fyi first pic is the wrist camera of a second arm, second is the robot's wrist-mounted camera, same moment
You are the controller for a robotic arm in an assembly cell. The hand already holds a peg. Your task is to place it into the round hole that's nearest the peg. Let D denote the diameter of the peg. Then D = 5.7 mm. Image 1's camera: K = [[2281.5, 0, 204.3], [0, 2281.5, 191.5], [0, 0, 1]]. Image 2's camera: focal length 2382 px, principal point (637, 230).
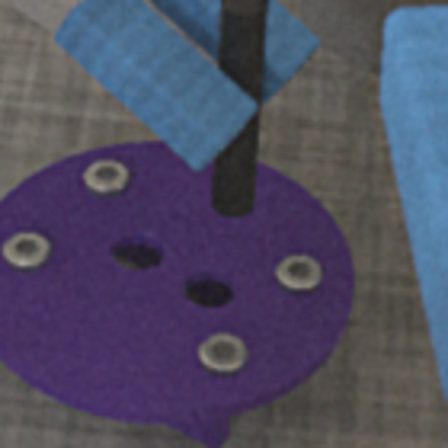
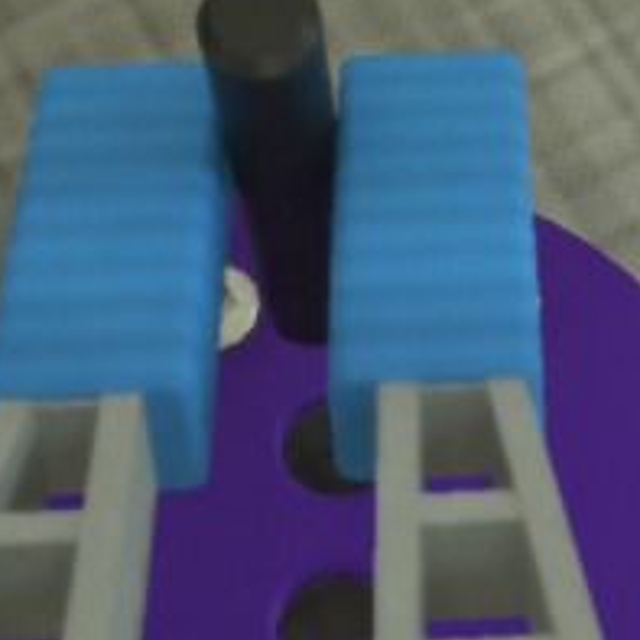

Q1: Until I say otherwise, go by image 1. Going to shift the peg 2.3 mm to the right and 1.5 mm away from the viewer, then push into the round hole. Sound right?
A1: Not yet. That move goes the wrong way. Shift the peg 2.3 mm to the left and 1.5 mm away from the viewer. Then push it straight in.
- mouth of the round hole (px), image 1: (210, 286)
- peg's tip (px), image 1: (232, 206)
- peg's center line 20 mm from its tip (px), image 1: (239, 88)
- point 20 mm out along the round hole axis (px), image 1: (216, 176)
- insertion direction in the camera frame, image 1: [-0.04, 0.73, 0.68]
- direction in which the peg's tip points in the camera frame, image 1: [-0.03, 0.73, 0.68]
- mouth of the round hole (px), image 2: (335, 441)
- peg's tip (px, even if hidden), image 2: (316, 305)
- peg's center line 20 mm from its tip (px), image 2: (285, 156)
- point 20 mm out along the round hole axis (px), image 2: (308, 326)
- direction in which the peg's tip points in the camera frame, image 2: [-0.05, 0.41, 0.91]
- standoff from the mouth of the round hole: 16.2 mm
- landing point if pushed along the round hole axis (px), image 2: (336, 401)
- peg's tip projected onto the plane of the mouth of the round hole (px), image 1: (227, 295)
